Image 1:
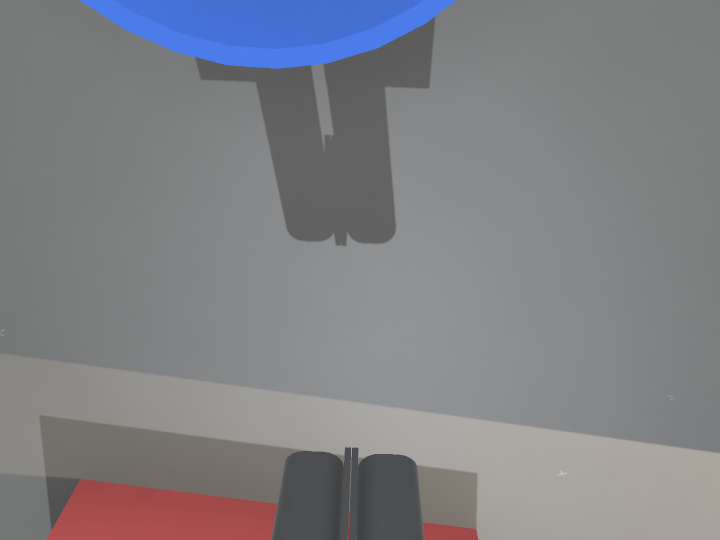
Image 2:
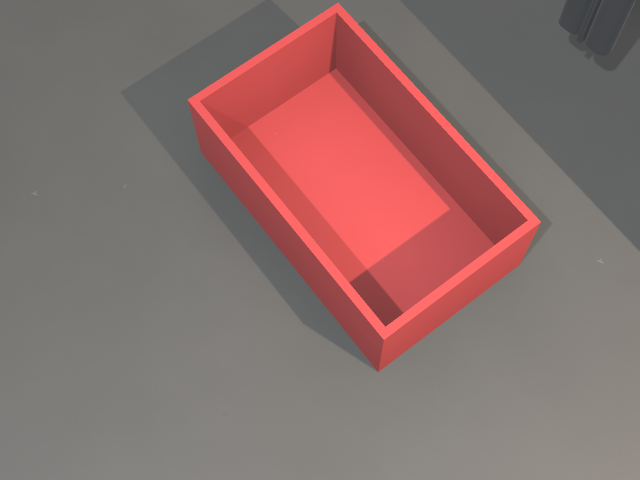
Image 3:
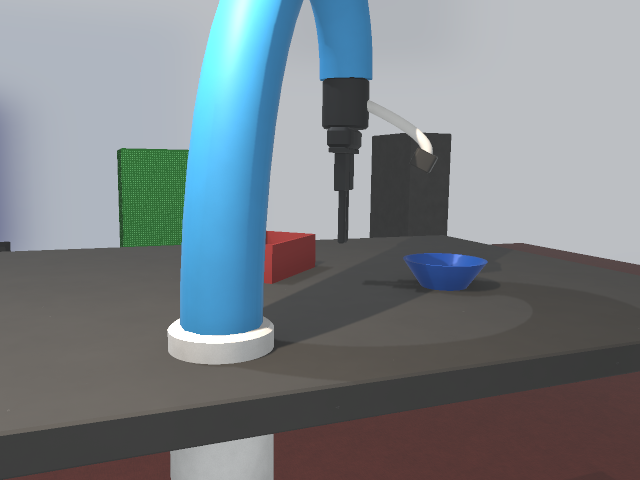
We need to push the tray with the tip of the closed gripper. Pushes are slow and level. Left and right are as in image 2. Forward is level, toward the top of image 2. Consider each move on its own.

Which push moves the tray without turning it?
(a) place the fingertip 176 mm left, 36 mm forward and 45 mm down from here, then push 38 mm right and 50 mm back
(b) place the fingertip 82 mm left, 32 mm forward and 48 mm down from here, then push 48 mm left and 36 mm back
(a)
